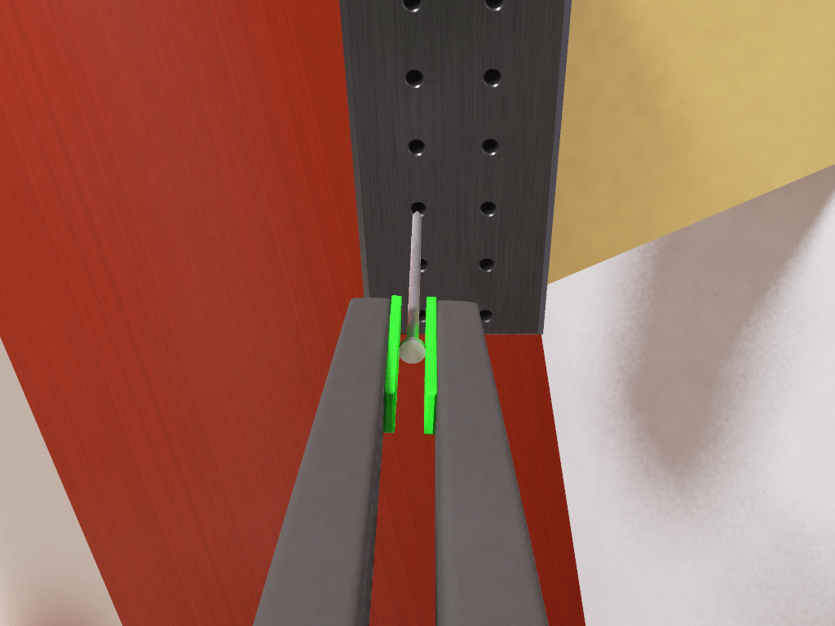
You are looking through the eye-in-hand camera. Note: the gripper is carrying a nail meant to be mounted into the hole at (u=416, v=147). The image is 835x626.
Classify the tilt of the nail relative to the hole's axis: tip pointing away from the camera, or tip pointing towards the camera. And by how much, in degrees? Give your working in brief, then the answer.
If it were straight, the nail would be seen about 34° from end-on
It's seen about 22° from end-on
Its rear end leans 34 - 22 = 12° towards the camera, so its tip points away from the camera
Answer: Away, 12°
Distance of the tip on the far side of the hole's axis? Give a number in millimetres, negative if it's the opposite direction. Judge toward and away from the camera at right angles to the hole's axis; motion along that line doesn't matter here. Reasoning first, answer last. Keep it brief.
Tip at (417, 211), hole at (416, 147)
Gap along the axis ≈ 8.5 mm
Pushed straight in, it lands at (418, 190)
Its miss has a component of 42.6 px away from the camera
Scale that way ≈ 3.93 px/mm
Offset = 42.6 / 3.93 = 10.8 mm
Answer: 10.8
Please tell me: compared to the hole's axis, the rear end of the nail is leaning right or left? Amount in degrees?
0°
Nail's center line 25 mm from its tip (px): (415, 260)
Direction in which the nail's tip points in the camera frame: [0.01, -0.47, 0.88]
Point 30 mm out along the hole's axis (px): (411, 226)
